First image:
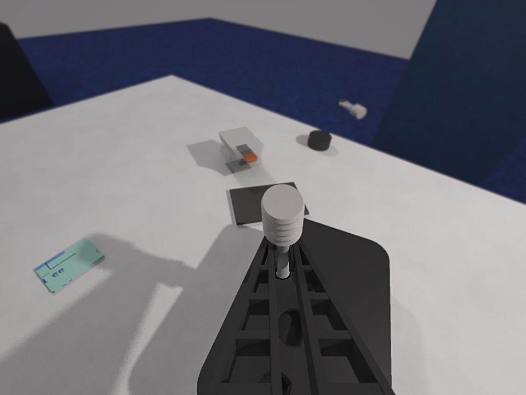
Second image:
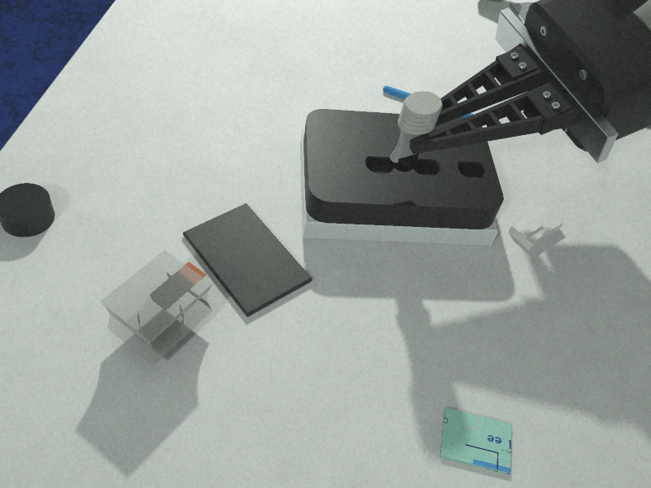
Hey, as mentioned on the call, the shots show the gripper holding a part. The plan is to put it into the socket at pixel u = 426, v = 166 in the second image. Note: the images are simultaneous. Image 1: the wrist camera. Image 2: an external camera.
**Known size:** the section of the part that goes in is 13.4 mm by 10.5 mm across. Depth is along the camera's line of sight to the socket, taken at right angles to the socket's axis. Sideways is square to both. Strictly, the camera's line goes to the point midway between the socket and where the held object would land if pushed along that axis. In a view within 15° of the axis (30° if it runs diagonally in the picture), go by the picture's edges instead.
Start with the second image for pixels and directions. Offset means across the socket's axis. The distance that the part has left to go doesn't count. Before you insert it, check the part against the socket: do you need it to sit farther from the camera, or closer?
Farther
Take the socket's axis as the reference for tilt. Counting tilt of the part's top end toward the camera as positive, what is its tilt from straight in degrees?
7°
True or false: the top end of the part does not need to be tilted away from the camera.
False
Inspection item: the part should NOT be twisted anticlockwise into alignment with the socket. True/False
True
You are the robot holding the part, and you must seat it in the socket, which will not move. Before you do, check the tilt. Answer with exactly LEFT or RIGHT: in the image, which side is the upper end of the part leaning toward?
RIGHT
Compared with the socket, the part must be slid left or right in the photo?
Right
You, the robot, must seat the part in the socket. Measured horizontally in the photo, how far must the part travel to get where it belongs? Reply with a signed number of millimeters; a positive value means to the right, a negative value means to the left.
+12.8 mm
